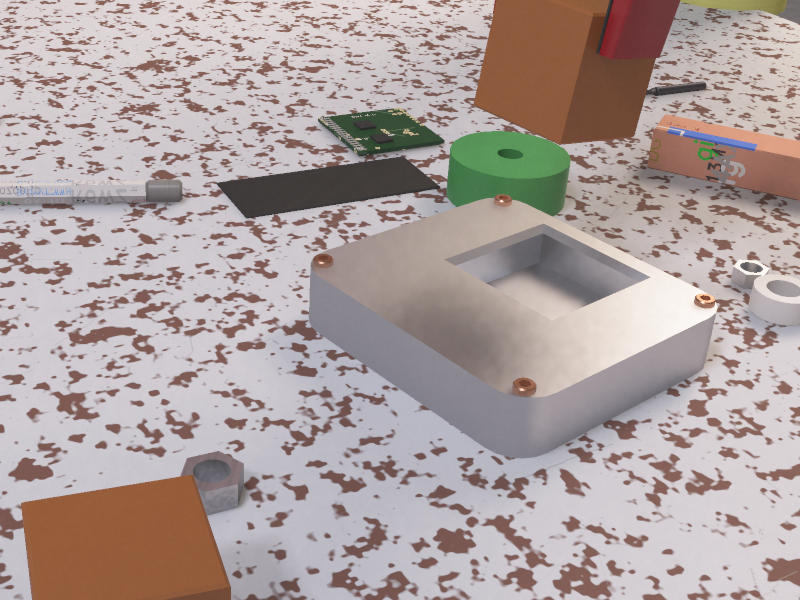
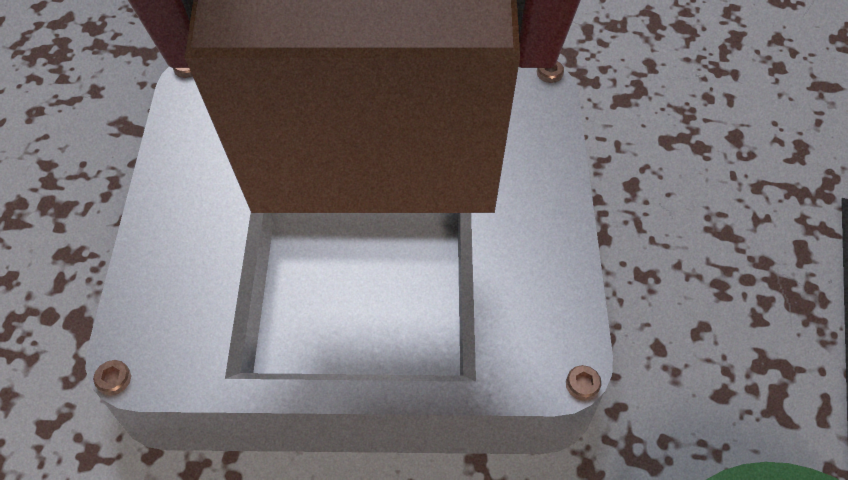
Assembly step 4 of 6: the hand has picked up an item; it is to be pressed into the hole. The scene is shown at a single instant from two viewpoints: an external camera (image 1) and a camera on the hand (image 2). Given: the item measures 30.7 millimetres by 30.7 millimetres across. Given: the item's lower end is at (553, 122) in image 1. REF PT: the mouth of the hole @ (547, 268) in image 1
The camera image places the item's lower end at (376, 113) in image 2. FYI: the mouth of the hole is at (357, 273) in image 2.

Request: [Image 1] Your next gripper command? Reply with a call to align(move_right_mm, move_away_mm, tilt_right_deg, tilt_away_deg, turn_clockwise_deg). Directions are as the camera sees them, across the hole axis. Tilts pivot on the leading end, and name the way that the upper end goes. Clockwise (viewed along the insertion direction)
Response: align(3.7, -3.3, -6, -7, 0)
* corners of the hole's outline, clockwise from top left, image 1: (454, 260), (543, 227), (641, 276), (551, 315)
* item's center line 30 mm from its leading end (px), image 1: (581, 10)
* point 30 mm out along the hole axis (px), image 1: (561, 169)
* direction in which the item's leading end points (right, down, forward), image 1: [-0.19, 0.90, 0.40]
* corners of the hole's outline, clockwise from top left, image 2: (264, 188), (460, 190), (463, 370), (238, 368)
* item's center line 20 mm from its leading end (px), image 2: (366, 14)
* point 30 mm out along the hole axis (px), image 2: (345, 165)
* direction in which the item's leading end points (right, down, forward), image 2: [0.00, 0.42, 0.91]
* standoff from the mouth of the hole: 41 mm
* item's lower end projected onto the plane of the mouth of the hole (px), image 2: (385, 274)
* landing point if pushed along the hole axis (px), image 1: (534, 261)
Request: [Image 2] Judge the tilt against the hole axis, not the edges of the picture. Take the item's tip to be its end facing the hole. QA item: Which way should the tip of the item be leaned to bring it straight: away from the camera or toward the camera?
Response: The tip should be leaned 9° toward the camera.
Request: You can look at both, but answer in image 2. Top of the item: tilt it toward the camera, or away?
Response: Away
